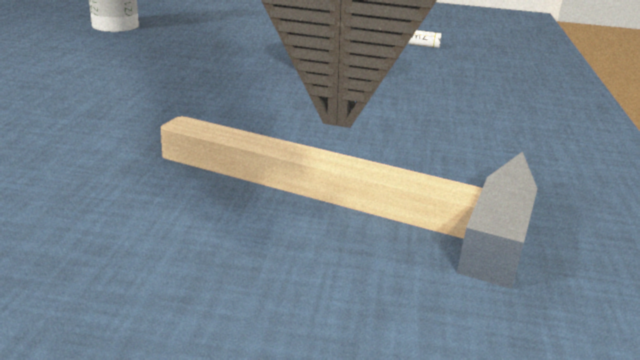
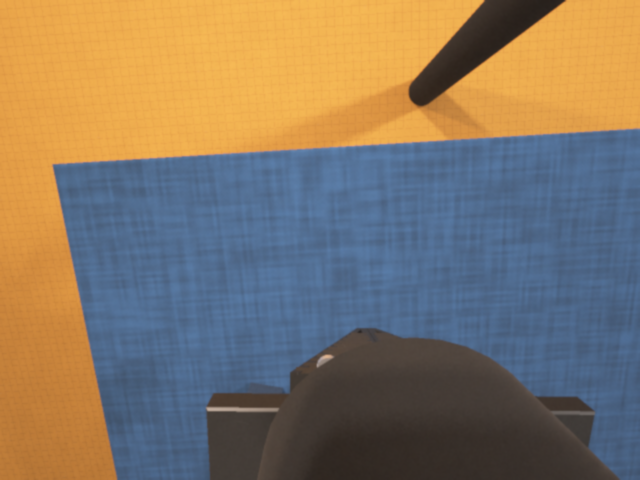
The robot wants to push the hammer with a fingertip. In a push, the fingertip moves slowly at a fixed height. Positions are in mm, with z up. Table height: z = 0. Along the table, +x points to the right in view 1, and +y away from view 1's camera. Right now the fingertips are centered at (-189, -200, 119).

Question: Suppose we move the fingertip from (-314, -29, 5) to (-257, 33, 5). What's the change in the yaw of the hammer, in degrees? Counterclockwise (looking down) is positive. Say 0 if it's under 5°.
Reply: -15
